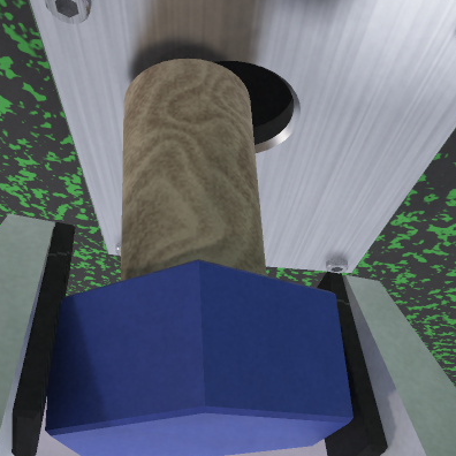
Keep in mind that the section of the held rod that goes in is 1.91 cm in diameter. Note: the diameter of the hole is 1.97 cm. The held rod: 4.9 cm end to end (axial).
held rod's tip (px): (187, 108)
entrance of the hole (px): (231, 113)
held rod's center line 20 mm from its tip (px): (191, 223)
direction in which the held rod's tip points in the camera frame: [-0.05, -0.93, 0.38]
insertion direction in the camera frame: [0.06, -0.94, 0.35]
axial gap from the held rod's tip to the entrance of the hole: 1.9 mm
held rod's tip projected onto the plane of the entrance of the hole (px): (188, 98)

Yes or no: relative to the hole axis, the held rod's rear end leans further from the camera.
no

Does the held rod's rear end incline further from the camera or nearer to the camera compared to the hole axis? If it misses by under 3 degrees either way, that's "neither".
neither

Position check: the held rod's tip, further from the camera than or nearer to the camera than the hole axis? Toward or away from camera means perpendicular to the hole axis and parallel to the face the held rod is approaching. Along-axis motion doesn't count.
nearer

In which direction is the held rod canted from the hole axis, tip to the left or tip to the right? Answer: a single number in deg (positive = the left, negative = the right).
6
